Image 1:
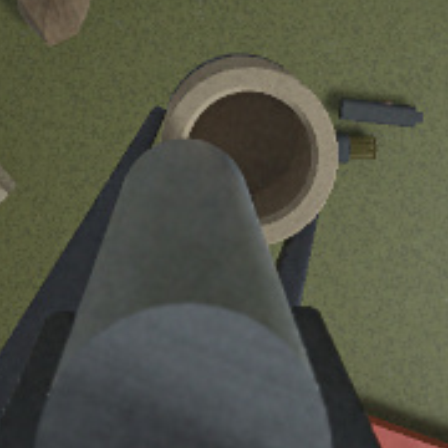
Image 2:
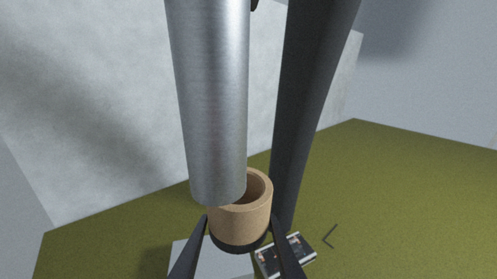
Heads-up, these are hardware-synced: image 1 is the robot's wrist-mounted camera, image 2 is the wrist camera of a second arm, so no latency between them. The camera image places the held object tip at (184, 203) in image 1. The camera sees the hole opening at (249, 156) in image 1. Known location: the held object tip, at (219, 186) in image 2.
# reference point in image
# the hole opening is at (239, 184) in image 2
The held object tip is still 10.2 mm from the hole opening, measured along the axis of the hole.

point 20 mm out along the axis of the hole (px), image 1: (255, 175)
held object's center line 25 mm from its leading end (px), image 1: (184, 231)
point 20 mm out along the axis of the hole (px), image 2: (240, 157)
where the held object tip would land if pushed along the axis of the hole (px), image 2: (219, 200)
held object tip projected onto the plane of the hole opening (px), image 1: (184, 192)
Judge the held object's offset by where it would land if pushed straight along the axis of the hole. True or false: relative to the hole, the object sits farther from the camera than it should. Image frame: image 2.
False
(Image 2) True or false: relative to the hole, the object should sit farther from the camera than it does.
True
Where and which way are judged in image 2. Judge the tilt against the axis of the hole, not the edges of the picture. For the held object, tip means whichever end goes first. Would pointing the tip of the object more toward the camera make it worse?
Yes
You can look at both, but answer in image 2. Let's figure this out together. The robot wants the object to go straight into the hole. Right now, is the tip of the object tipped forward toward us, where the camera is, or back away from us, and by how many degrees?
Forward toward us, 2 degrees.
